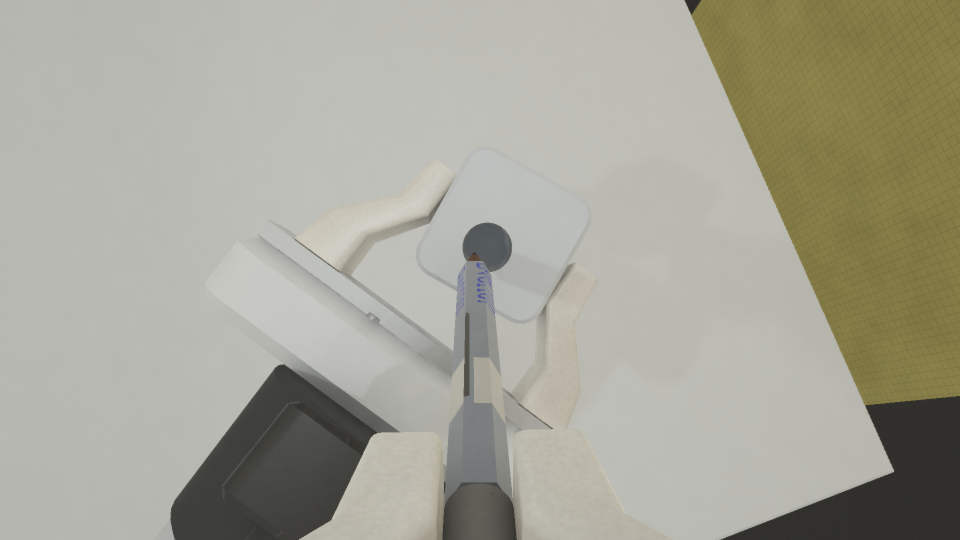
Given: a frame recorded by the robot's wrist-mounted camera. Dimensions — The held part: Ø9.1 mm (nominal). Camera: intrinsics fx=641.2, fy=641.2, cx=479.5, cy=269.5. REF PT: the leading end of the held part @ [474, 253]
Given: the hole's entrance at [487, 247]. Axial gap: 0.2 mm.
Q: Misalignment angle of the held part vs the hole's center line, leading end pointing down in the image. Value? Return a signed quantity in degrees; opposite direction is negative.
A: -15

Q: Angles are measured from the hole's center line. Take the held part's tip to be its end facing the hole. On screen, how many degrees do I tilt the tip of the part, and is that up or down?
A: 15°, down
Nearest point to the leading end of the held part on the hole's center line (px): [487, 247]
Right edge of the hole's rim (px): [512, 247]
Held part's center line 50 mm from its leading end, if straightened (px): [470, 261]
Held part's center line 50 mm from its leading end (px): [475, 317]
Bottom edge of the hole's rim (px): [487, 272]
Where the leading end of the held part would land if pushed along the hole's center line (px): [474, 253]

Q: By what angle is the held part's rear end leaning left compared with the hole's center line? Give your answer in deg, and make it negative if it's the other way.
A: -1

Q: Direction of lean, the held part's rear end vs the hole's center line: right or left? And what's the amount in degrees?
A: Right, 1 degree

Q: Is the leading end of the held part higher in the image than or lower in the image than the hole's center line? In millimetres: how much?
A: Lower, 2 mm

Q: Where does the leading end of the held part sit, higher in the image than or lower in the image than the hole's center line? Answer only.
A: Lower
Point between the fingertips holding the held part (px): [478, 499]
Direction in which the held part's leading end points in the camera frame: [-0.01, -0.31, 0.95]
